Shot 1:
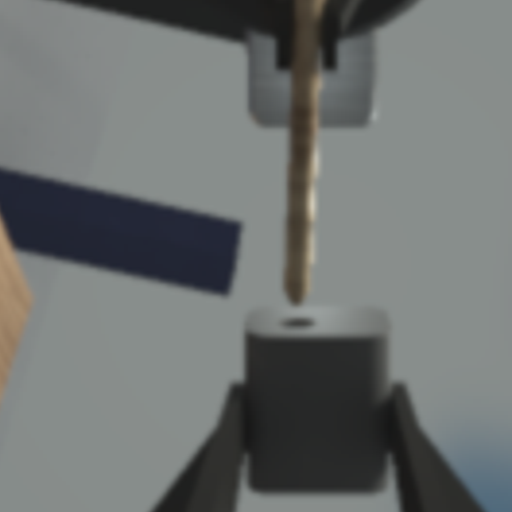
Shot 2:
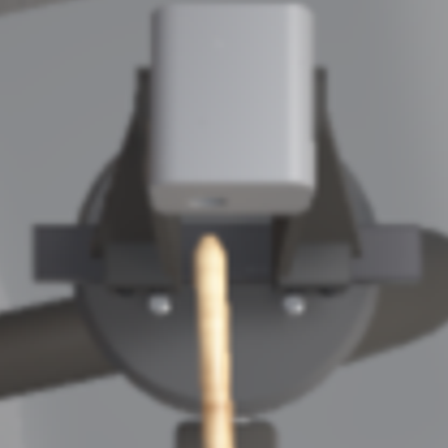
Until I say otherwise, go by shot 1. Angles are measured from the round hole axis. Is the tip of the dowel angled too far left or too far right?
Too far left
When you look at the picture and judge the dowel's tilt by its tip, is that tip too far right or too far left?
The tip is too far left.
